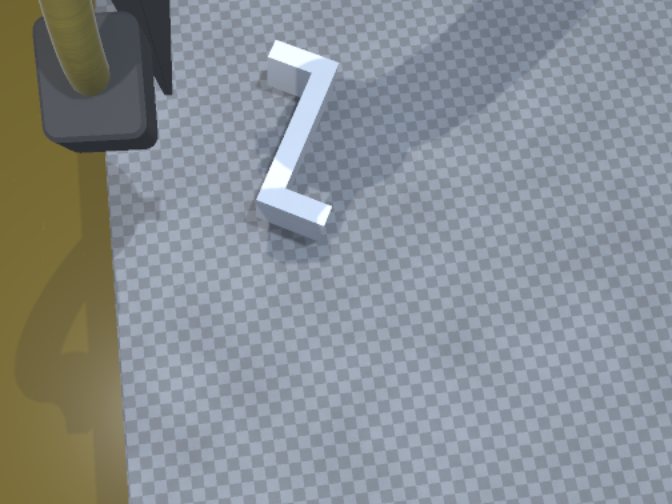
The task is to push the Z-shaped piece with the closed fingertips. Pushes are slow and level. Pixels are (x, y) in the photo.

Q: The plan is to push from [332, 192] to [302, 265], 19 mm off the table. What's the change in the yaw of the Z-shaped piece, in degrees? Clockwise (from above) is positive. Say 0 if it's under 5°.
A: 15
